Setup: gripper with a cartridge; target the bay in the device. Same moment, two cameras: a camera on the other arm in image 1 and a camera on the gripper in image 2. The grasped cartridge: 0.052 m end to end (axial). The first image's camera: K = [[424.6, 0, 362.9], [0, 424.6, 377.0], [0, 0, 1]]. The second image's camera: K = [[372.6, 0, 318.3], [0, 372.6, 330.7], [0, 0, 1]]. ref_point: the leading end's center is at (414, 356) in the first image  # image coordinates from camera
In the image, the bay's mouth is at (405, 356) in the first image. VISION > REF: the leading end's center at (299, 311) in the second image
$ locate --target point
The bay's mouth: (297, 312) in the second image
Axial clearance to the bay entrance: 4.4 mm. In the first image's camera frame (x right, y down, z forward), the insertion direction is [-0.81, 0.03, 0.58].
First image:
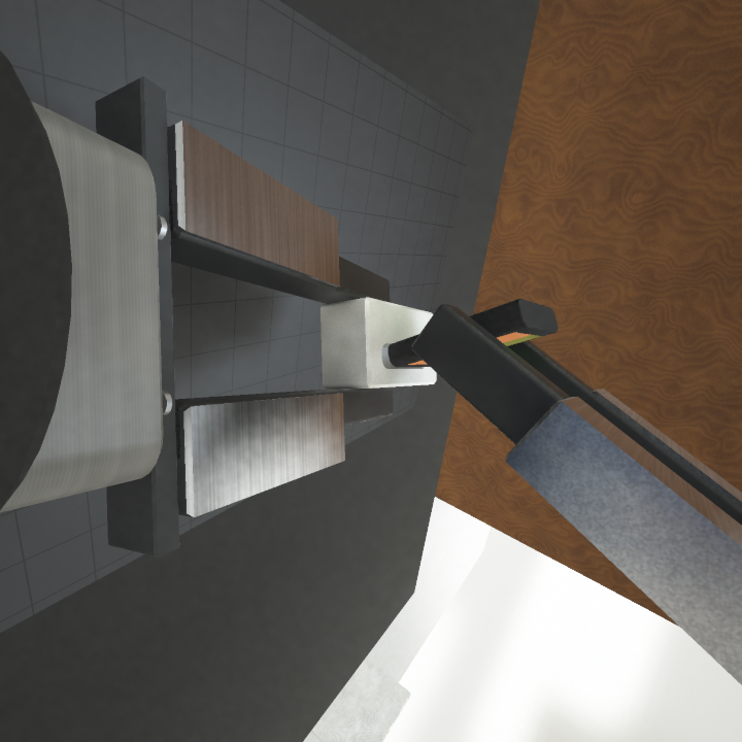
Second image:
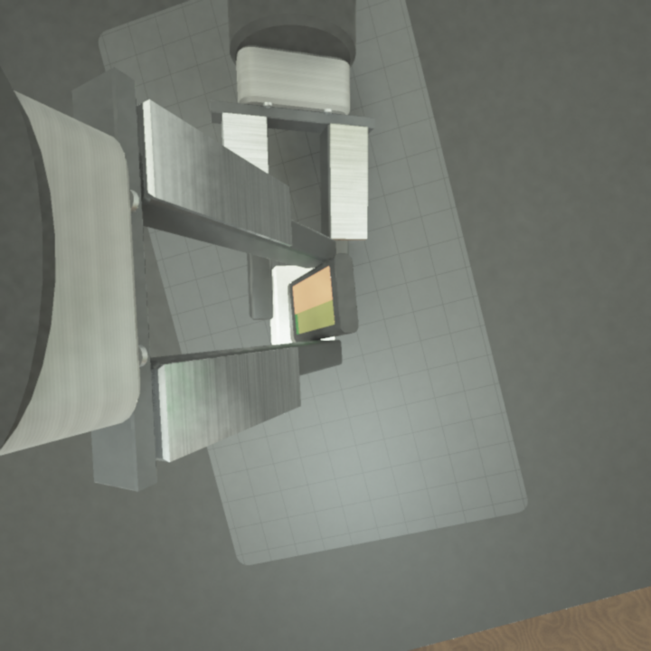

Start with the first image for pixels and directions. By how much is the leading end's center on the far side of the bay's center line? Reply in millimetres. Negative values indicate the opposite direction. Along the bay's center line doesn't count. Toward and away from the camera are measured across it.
-0.3
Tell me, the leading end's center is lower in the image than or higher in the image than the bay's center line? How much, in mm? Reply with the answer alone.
0.0 mm
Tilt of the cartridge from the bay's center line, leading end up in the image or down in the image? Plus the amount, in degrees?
Down, 12°
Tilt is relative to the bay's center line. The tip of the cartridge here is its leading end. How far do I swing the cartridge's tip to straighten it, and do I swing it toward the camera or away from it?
5°, toward the camera
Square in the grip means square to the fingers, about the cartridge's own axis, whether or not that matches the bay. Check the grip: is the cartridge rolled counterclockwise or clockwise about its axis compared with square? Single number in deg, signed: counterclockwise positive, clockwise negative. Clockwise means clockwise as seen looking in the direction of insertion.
-1
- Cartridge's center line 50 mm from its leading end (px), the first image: (533, 318)
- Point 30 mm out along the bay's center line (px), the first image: (474, 352)
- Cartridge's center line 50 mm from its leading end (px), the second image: (344, 293)
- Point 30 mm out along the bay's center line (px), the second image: (310, 309)
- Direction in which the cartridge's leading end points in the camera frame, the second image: [-0.45, 0.11, 0.89]
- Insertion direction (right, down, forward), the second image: [-0.27, 0.01, 0.96]
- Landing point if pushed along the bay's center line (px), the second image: (297, 312)
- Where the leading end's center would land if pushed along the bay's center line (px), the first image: (405, 356)
